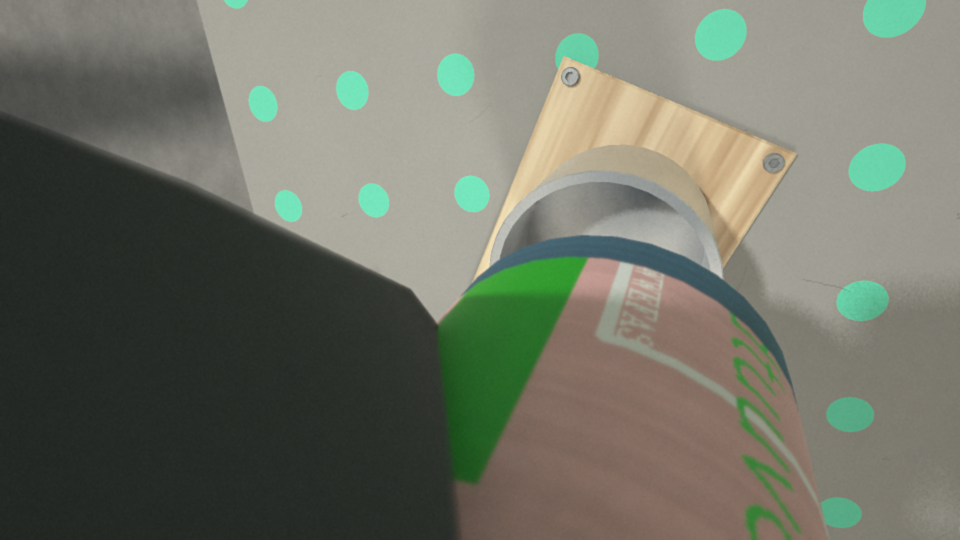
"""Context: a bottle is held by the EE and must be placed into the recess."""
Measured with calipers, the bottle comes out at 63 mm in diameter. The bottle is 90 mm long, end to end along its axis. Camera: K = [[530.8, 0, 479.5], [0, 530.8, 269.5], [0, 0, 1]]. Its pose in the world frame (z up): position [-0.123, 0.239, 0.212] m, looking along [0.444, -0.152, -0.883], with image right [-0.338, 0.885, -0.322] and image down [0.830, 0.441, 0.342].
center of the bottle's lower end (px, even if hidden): (600, 387)
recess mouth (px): (598, 285)
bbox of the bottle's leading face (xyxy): [458, 243, 776, 506]
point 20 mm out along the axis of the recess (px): (588, 312)
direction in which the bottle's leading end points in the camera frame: [0.36, -0.40, 0.84]
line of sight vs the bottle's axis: 37°
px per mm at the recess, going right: 3.3
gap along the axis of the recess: 65.1 mm
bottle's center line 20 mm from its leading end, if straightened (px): (585, 455)
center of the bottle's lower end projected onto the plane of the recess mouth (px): (627, 270)
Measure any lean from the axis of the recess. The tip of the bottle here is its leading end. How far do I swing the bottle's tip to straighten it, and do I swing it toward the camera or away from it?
4°, away from the camera
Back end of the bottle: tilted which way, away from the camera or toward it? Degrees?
Away from the camera, 4°
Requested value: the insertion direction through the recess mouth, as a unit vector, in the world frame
[0.00, 0.00, -1.00]
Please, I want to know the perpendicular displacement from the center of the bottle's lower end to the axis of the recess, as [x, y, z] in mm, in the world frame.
[8.7, -5.4, 0.0]
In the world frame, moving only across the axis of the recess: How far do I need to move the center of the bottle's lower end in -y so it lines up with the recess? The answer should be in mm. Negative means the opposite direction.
5.4
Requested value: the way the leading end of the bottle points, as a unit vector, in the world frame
[-0.08, 0.01, -1.00]
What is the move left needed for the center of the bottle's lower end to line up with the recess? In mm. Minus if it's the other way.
7.0
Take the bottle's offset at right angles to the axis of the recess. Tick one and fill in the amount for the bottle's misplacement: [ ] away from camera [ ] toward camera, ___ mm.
Toward camera, 7.4 mm
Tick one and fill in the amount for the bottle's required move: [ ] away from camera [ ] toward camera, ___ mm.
Away from camera, 7.4 mm
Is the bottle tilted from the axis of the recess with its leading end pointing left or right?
right
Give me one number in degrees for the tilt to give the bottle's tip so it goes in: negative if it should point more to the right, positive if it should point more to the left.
+2°
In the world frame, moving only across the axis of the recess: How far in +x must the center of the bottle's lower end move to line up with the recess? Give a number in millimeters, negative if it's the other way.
8.7
